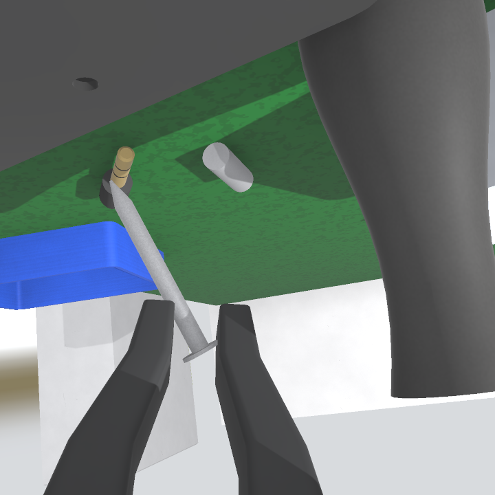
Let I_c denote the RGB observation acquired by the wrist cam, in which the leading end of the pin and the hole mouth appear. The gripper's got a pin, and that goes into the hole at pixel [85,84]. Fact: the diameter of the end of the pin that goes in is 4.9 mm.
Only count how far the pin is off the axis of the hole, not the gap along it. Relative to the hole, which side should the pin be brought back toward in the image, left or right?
Left

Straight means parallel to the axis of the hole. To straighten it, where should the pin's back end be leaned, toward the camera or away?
It should be leaned toward the camera.

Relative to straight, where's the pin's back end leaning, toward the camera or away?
It's leaning away from the camera.

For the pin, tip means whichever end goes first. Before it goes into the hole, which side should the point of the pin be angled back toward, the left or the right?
It should be angled back toward the right.

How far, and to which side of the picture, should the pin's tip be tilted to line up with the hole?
23° to the right

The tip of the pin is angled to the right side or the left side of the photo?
It is angled to the left side.

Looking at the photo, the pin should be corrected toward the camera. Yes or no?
Yes

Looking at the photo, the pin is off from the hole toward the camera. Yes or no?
No

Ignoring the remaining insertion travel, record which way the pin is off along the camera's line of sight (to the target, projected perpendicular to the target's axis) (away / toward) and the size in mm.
Away, 23.6 mm
